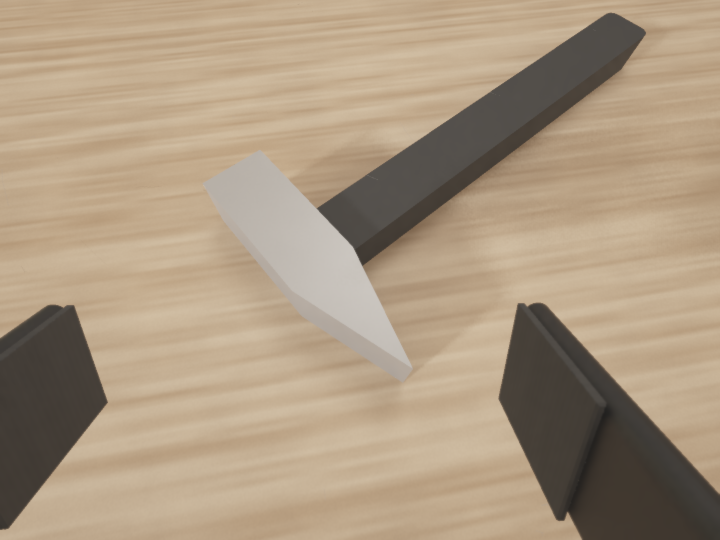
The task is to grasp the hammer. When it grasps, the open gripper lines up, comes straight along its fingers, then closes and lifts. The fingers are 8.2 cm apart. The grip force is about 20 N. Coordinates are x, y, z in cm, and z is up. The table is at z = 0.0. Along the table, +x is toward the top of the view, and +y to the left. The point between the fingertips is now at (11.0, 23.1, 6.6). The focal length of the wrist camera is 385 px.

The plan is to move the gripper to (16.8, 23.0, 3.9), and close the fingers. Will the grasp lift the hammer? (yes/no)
no

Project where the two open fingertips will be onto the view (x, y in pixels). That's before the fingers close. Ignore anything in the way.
(200, 196) and (451, 196)

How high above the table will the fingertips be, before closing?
3.9 cm

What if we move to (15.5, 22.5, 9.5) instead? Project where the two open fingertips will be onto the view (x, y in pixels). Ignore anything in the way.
(107, 69) and (555, 73)
